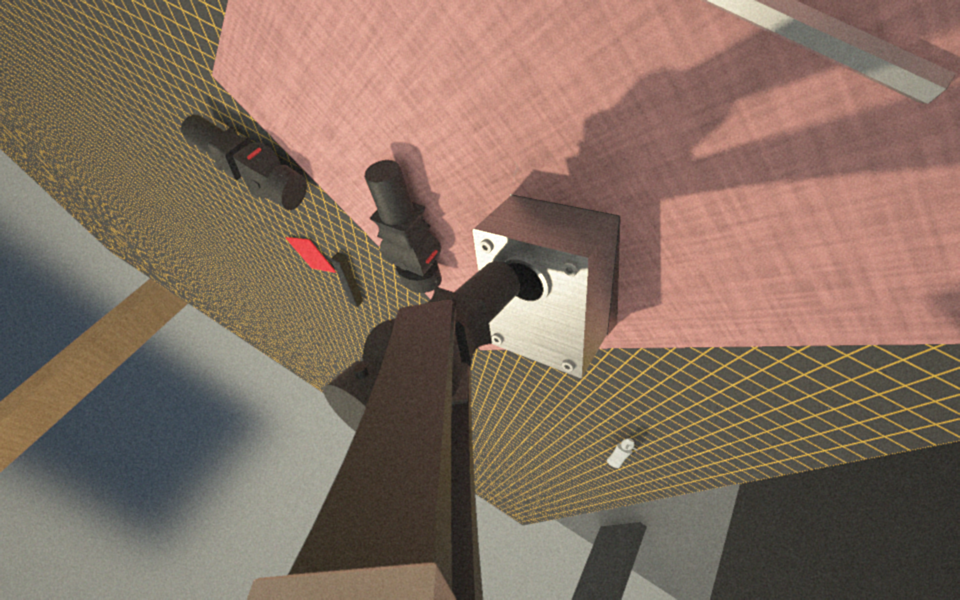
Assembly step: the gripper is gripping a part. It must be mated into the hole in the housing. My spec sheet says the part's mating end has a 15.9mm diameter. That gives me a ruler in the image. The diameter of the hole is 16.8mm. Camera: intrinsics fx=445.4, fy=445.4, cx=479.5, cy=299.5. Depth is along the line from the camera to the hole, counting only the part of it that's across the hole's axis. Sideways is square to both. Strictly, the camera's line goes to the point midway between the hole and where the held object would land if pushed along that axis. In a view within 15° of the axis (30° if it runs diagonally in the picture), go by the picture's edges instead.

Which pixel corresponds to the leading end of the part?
(502,279)
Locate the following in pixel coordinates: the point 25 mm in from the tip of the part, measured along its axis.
(460,317)
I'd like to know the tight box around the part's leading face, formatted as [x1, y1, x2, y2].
[485, 261, 519, 296]
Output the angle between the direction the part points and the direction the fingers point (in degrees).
35.4°
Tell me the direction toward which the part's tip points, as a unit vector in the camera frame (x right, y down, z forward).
[0.58, -0.53, 0.62]
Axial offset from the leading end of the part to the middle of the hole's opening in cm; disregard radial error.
0.1 cm
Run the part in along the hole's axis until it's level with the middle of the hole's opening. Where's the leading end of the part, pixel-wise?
(503,277)
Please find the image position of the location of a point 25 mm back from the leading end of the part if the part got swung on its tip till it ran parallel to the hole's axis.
(463,321)
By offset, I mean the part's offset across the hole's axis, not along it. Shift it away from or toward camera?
Toward
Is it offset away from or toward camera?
Away
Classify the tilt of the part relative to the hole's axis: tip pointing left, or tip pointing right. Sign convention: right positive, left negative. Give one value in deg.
3.6
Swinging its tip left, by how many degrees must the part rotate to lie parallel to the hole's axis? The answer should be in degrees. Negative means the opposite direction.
3.6
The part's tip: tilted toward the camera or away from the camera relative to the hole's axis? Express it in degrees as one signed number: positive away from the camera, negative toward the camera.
1.4
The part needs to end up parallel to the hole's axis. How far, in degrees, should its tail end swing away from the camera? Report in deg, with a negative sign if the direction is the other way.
1.4
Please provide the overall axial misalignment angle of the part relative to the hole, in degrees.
3.8°
